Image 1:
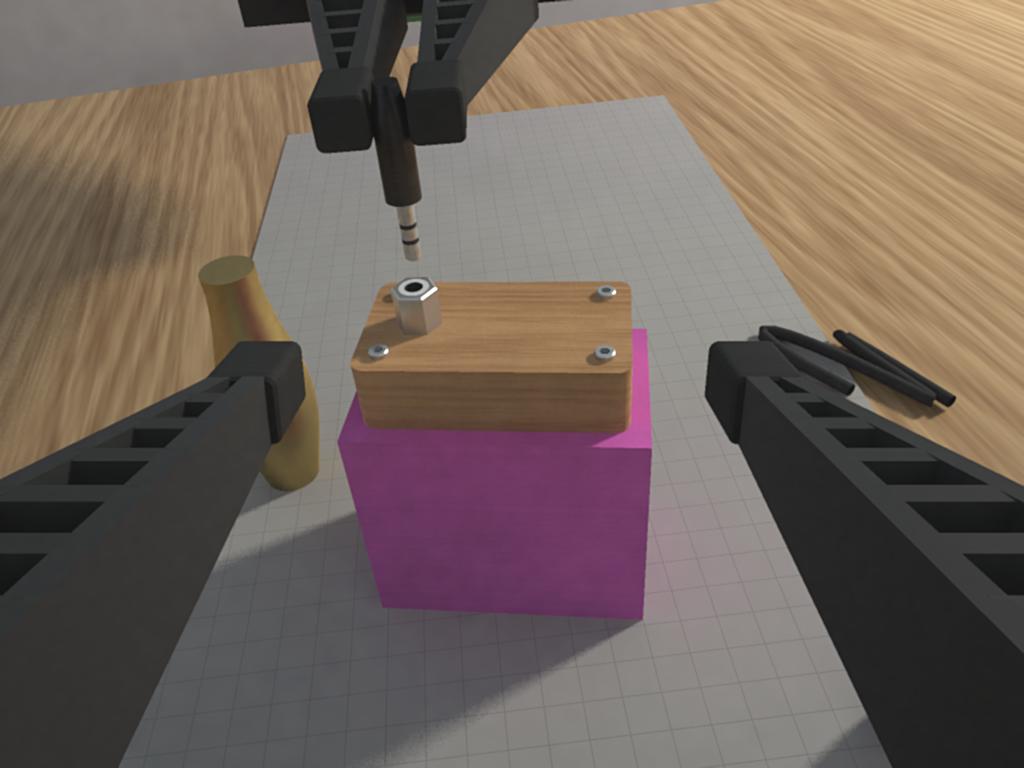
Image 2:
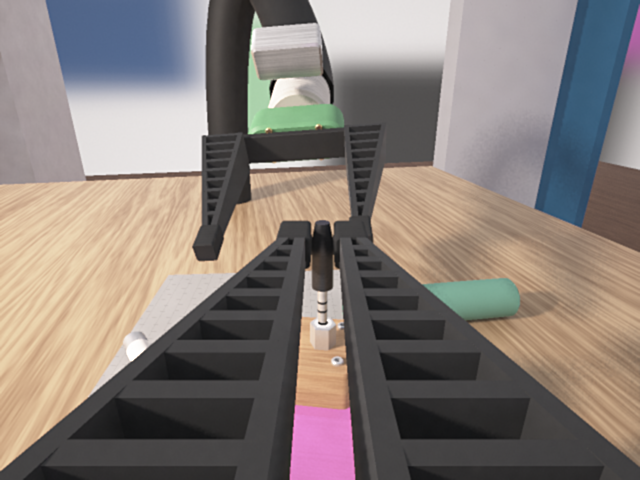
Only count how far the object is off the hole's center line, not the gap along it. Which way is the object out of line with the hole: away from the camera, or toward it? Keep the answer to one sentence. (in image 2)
It is out of line toward the camera.
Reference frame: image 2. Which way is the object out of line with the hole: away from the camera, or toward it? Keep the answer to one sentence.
It is out of line toward the camera.
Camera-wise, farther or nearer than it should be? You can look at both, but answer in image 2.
Nearer
